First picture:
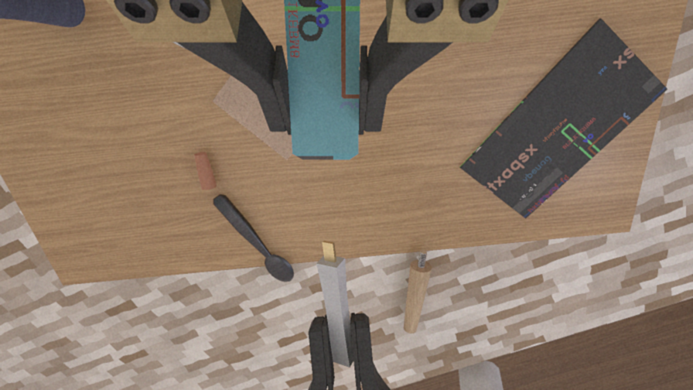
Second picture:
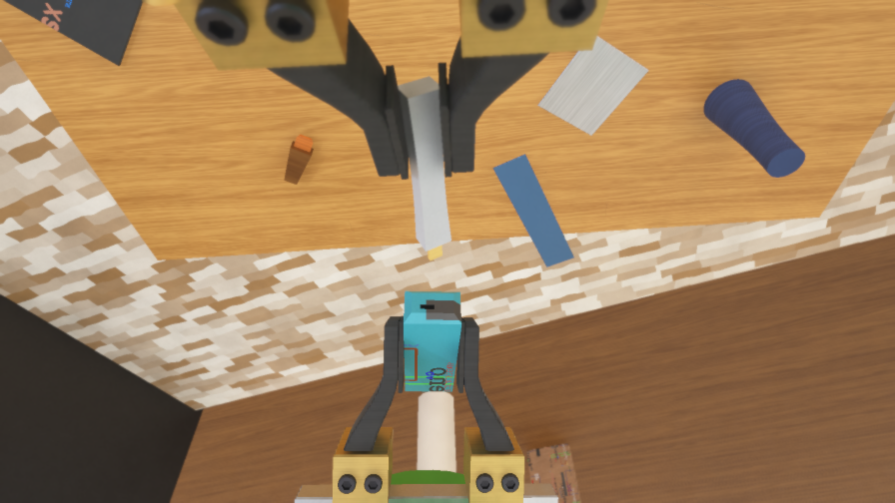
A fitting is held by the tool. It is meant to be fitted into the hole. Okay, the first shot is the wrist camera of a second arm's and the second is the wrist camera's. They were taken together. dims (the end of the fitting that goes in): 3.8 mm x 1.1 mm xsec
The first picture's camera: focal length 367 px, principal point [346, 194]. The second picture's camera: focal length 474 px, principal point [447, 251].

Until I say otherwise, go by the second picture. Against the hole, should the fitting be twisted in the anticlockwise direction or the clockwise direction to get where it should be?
clockwise

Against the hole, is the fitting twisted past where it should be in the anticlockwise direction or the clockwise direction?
anticlockwise

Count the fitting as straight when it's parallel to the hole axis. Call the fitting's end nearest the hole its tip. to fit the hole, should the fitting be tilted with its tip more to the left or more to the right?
left

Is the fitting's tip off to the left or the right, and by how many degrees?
The right, 5.7°

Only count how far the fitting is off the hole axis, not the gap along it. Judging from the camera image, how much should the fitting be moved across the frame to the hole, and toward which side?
1.7 mm toward the left

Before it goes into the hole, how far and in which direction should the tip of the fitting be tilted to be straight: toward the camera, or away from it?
1.5° away from the camera

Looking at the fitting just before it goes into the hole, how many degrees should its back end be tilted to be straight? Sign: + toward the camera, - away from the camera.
+1.5°

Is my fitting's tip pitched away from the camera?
No.

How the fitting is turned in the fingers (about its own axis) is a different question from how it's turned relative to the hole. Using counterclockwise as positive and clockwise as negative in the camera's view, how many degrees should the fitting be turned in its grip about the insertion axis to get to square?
-27.1°

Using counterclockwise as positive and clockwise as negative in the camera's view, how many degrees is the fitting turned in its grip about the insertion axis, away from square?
+27.1°

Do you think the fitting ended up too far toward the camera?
Yes

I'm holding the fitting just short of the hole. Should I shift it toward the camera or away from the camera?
I should shift it away from the camera.
